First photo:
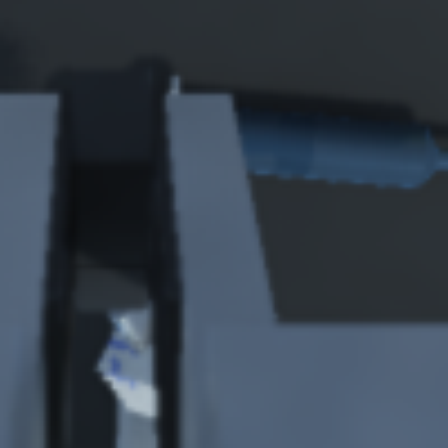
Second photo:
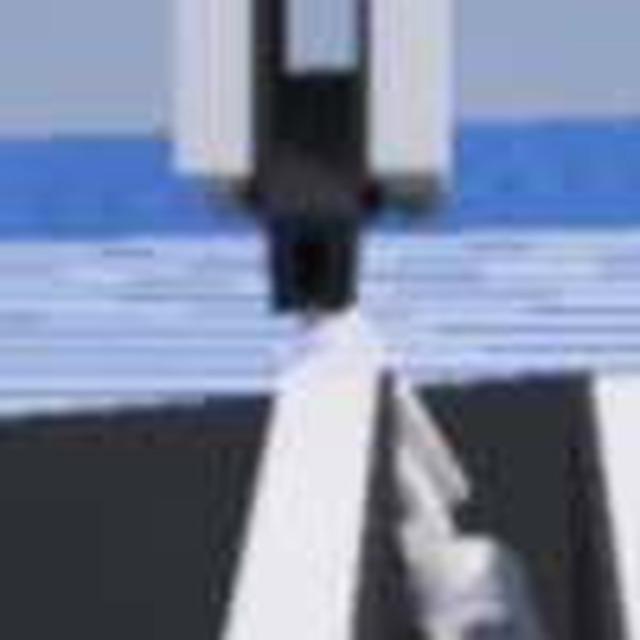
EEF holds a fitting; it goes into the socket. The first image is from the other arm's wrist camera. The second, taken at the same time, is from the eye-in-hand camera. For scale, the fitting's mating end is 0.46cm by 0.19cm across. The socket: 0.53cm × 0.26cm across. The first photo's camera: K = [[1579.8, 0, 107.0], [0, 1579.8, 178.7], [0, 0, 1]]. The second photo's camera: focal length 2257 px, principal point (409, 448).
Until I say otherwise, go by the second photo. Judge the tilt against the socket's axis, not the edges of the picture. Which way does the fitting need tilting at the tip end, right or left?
Right

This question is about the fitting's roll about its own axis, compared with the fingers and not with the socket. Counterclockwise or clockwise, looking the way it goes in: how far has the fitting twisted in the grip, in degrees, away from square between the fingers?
counterclockwise, 25 degrees

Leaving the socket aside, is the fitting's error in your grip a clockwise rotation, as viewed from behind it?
No

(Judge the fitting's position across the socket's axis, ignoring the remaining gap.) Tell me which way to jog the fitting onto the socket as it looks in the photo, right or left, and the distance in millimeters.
Left, 1.5 millimeters

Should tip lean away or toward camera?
toward

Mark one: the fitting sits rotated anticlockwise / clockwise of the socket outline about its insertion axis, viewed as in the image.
anticlockwise
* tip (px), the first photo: (123, 301)
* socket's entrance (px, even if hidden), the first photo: (111, 268)
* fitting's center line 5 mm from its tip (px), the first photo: (137, 321)
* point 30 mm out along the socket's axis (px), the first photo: (110, 389)
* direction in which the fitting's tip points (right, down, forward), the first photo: [-0.30, -0.50, -0.81]
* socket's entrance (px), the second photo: (310, 265)
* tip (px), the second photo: (320, 333)
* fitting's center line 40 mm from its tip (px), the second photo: (479, 631)
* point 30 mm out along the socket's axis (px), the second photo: (284, 471)
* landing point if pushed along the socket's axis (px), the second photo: (327, 275)
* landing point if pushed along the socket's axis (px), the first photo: (124, 260)
